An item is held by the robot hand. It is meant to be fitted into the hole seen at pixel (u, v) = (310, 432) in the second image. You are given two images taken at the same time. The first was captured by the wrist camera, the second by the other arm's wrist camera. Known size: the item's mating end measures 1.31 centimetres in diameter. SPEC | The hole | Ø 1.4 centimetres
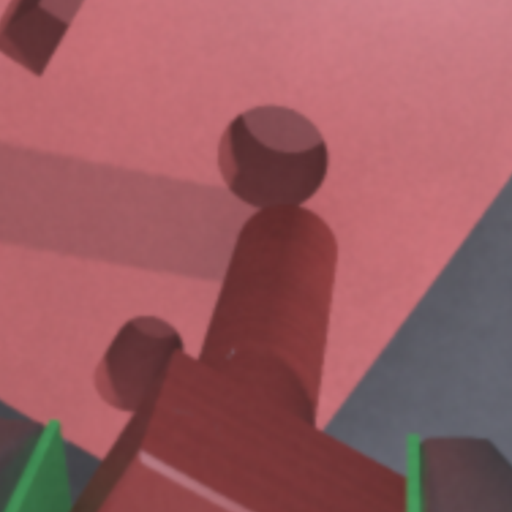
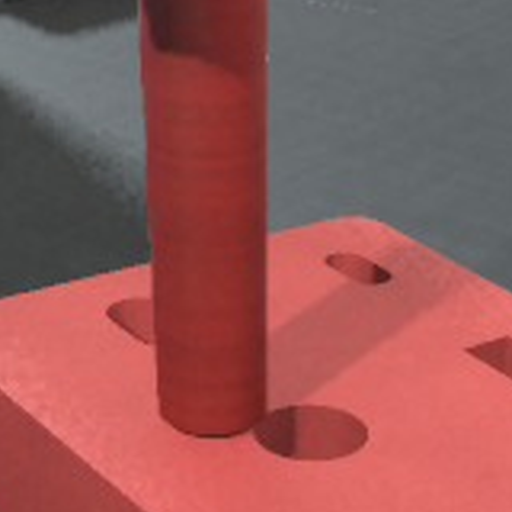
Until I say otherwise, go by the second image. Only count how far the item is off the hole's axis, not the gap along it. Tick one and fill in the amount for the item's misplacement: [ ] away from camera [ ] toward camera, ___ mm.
Away from camera, 3.2 mm

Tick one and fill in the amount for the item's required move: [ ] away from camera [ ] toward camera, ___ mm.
Toward camera, 3.2 mm

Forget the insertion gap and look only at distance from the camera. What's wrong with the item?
Too far from the camera.

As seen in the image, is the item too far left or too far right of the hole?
Too far left

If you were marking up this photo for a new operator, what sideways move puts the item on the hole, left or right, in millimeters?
Right, 11.9 mm

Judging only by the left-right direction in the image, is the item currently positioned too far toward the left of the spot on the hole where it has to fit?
Yes
